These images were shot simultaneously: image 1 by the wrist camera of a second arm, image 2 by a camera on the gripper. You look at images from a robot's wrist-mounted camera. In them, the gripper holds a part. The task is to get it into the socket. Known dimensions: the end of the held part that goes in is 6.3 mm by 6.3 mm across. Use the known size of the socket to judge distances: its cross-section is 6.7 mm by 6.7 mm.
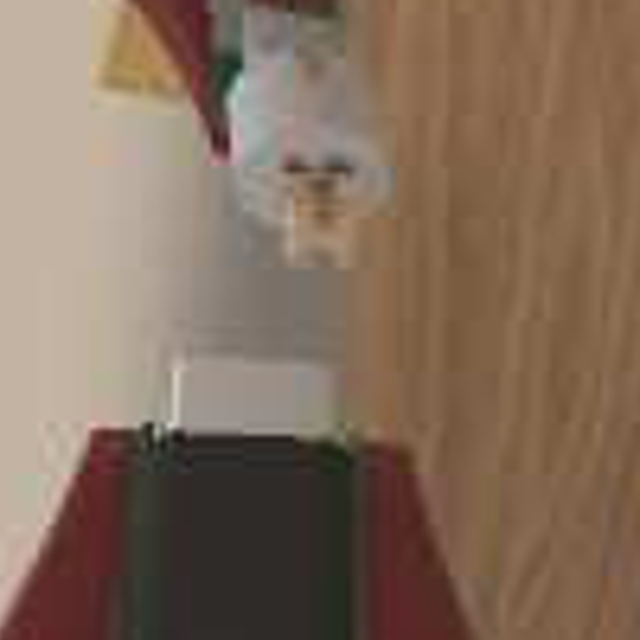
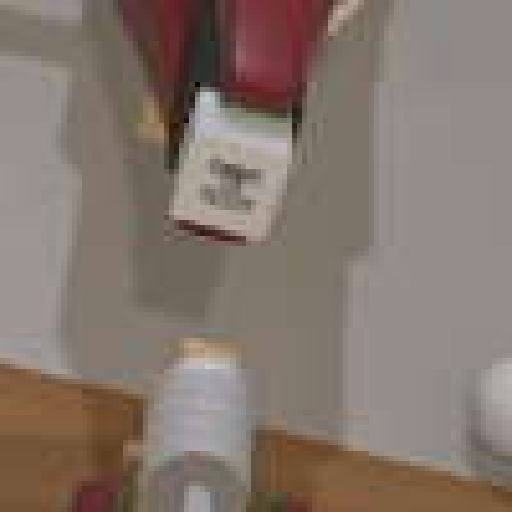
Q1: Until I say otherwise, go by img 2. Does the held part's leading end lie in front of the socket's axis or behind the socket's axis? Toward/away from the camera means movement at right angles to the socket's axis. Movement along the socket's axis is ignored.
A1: Behind
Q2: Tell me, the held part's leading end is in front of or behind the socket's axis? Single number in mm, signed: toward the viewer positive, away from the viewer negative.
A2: -6
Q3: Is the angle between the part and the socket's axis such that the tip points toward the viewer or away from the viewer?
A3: Away
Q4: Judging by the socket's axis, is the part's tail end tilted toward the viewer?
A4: Yes
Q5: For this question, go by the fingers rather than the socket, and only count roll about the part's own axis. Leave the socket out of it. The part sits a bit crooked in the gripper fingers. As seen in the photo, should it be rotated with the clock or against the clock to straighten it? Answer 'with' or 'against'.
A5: against
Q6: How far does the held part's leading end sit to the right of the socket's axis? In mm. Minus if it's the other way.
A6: -1
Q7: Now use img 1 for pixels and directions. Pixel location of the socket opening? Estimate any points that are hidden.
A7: x=251, y=423
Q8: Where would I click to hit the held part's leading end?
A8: x=322, y=238
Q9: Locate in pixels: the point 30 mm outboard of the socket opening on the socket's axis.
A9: x=262, y=234
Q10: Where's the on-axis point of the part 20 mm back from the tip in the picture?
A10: x=304, y=130
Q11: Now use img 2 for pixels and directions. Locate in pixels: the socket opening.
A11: x=229, y=187
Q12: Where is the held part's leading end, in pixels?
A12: x=203, y=365
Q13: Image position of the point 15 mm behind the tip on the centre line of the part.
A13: x=197, y=438
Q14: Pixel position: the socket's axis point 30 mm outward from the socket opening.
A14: x=218, y=330
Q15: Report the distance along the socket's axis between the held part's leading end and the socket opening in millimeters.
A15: 30 mm
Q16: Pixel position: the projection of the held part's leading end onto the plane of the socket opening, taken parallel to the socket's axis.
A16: x=216, y=223
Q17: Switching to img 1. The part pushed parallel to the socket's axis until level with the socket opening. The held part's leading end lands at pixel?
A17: x=320, y=424
